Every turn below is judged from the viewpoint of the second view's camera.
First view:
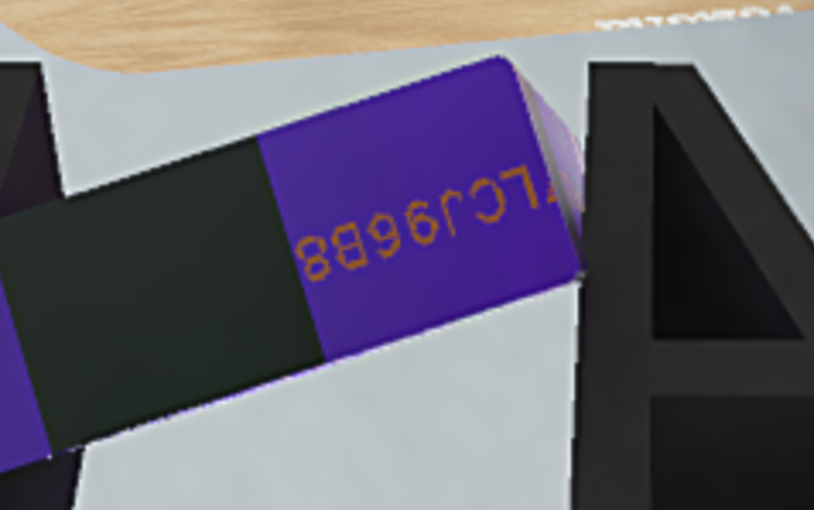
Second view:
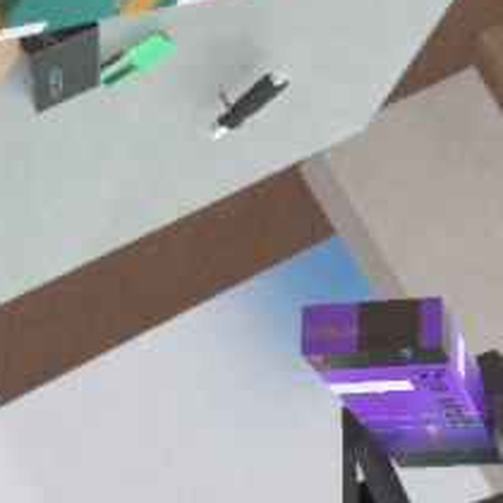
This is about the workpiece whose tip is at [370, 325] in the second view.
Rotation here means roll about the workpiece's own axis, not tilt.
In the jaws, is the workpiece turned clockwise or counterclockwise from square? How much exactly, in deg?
18° clockwise
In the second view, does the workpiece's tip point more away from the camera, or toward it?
toward
